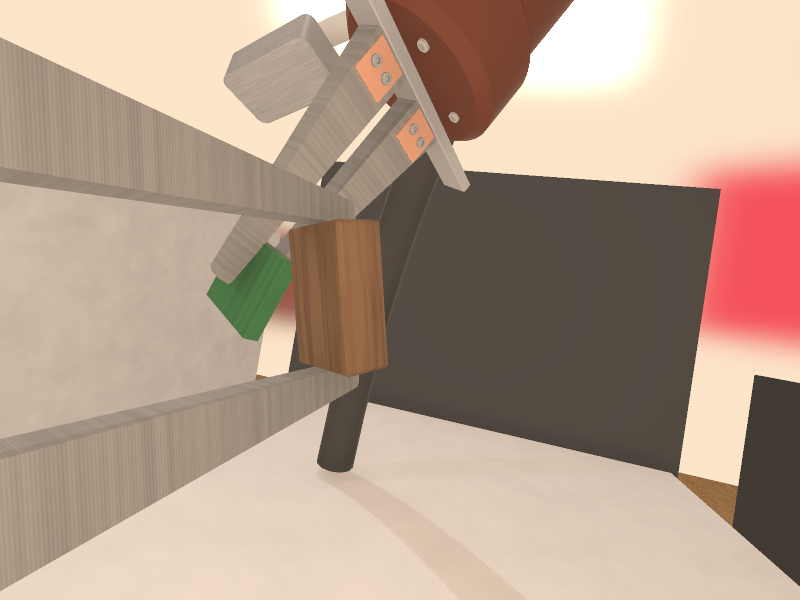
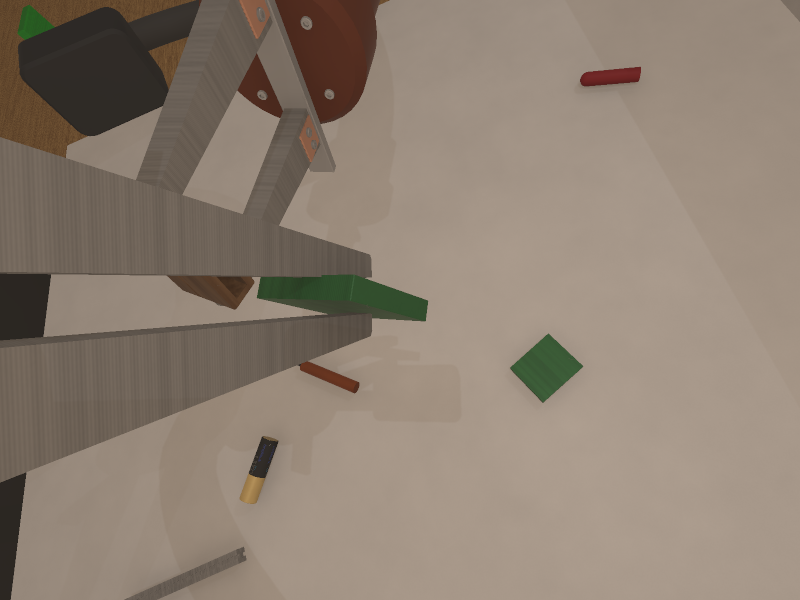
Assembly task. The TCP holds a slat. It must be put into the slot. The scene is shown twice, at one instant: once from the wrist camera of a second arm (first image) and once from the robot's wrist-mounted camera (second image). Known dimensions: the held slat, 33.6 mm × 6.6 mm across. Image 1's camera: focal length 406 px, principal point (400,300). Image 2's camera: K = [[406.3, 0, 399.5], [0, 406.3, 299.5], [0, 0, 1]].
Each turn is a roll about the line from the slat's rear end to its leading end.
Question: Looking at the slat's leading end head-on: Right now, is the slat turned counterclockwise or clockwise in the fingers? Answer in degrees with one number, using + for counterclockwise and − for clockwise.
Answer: 13.0

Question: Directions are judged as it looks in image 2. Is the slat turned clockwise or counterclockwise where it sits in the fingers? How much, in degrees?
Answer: clockwise, 13.0°

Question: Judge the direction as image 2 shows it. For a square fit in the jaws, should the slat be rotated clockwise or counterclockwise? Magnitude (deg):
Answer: counterclockwise, 13.0°
